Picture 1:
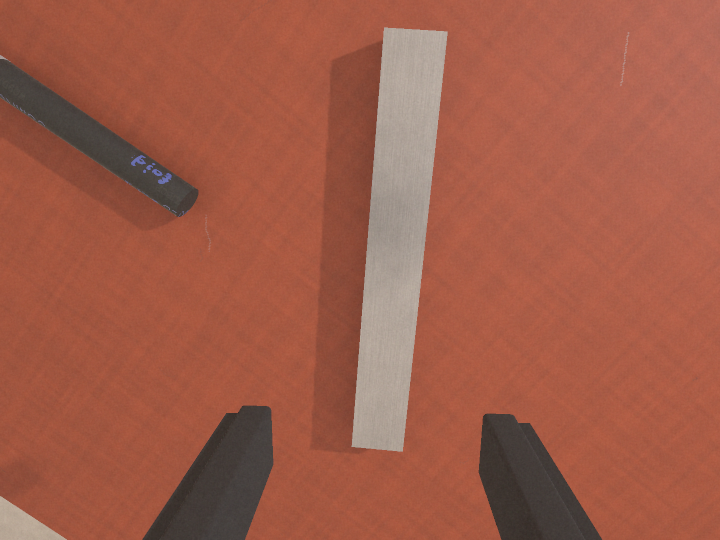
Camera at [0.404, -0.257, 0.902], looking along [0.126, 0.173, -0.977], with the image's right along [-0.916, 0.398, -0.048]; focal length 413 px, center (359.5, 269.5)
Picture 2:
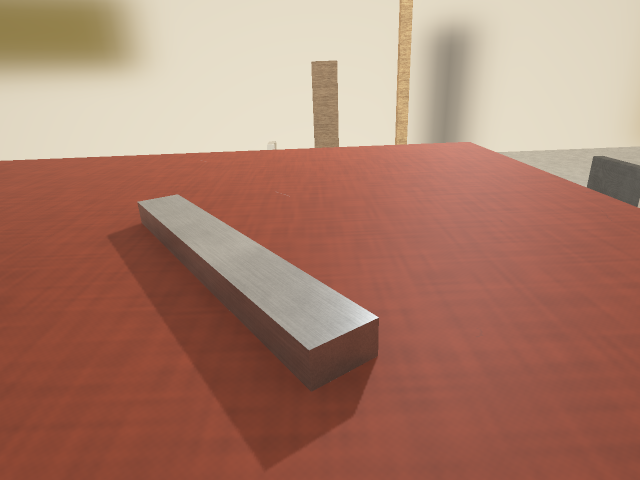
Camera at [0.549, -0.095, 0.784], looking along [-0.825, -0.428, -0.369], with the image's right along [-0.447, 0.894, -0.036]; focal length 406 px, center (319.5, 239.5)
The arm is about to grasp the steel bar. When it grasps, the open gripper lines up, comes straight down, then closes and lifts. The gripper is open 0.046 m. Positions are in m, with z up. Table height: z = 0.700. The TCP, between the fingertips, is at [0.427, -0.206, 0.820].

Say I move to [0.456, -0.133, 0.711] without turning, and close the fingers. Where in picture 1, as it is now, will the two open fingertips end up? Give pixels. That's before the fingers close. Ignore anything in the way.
[338, 445] and [427, 449]

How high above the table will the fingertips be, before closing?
0.011 m

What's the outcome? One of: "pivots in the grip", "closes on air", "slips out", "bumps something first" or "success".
pivots in the grip

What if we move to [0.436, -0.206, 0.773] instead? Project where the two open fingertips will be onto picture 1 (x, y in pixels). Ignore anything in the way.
[284, 361] and [420, 365]

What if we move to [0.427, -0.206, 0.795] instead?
[295, 383] and [458, 388]

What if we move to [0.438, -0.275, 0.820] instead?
[71, 165] and [301, 166]

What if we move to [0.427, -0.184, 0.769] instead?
[336, 400] and [467, 405]
